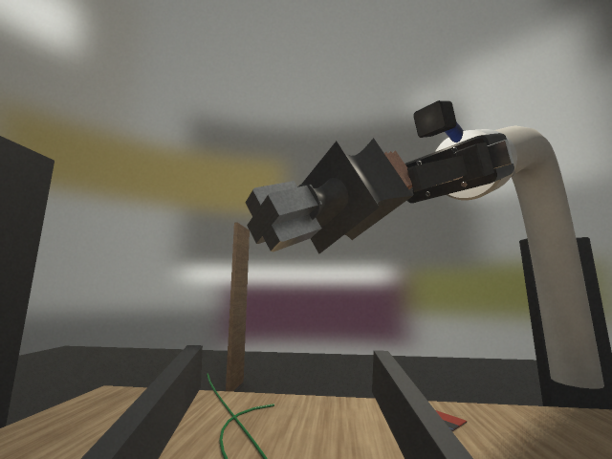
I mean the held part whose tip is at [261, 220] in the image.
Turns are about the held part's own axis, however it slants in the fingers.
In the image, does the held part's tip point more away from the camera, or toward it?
toward

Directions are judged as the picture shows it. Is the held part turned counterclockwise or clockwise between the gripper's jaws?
counterclockwise

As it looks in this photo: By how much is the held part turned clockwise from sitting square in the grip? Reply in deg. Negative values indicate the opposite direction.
-20

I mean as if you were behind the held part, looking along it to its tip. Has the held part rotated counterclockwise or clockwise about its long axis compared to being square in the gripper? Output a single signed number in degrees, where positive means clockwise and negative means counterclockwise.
20
